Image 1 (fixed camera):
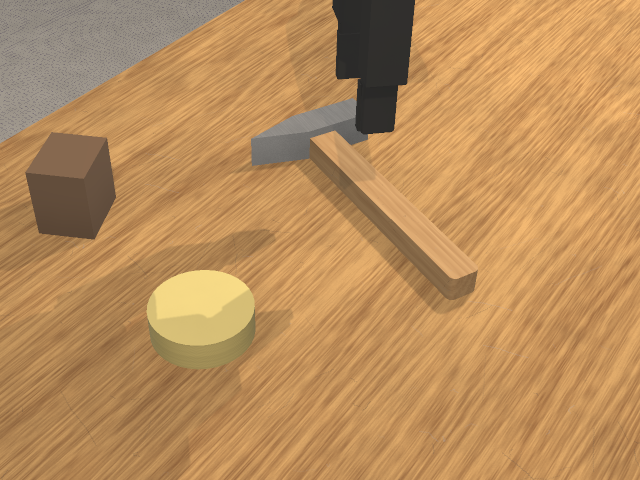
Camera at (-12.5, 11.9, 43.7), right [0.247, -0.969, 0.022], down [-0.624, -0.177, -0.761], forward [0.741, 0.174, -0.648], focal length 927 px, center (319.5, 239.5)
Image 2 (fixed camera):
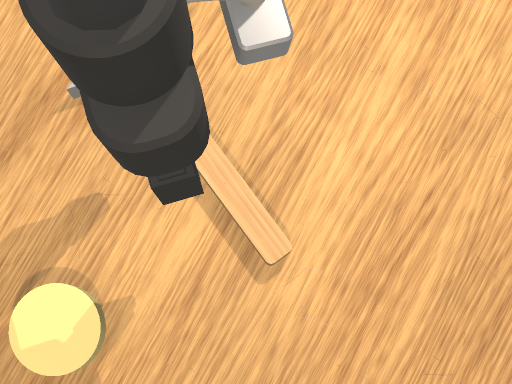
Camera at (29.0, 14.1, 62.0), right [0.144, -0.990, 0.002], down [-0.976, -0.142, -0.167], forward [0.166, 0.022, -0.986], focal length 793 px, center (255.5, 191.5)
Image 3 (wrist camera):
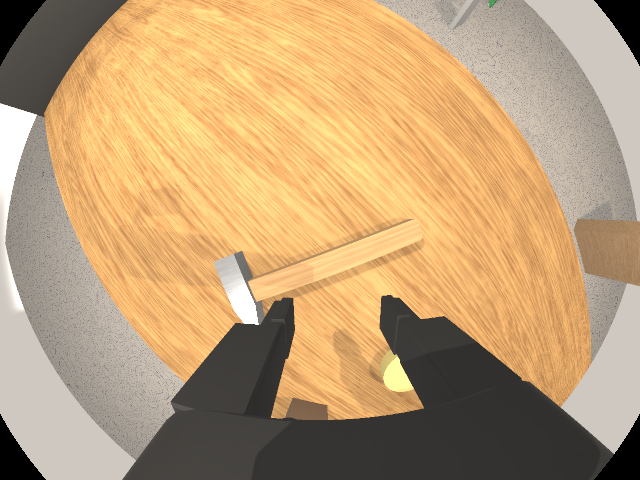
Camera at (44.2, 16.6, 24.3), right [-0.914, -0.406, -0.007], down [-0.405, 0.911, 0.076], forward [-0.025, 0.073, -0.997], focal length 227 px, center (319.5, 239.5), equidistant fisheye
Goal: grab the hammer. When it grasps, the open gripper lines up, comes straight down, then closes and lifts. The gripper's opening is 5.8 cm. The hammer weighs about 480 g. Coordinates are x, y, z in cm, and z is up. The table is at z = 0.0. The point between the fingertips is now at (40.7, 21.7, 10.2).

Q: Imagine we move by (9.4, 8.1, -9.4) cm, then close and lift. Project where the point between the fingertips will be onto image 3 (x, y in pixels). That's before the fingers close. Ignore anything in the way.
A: (229, 307)

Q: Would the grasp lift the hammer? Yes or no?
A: No
